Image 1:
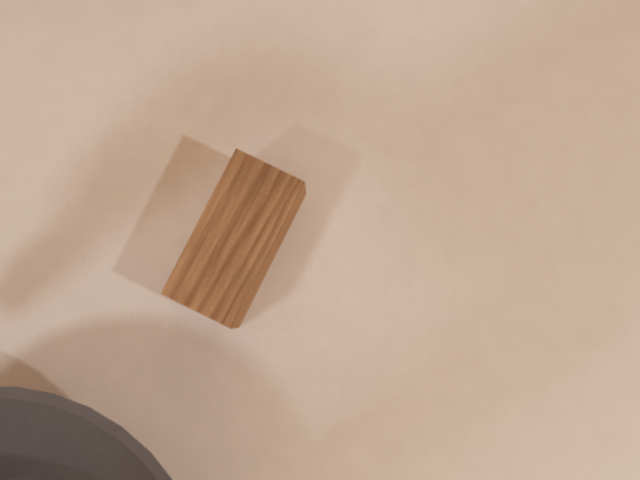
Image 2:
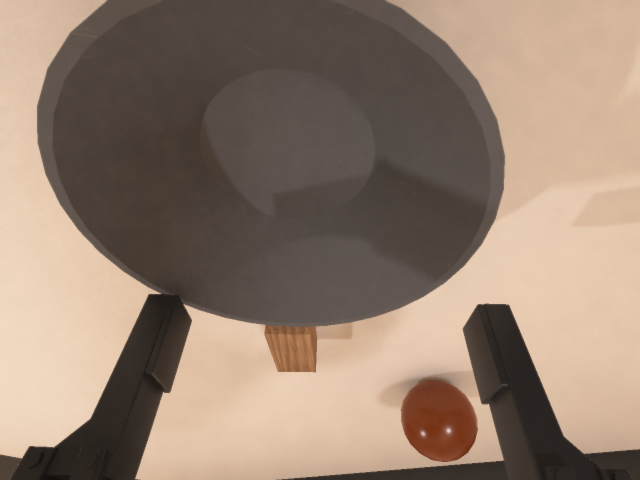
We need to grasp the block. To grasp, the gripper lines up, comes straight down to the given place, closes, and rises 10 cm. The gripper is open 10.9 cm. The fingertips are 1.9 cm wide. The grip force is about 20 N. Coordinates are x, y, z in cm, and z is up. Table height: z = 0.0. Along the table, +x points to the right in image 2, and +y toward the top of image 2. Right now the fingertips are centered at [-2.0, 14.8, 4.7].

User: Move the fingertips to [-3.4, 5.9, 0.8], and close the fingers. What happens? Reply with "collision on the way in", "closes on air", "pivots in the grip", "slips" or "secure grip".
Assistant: secure grip
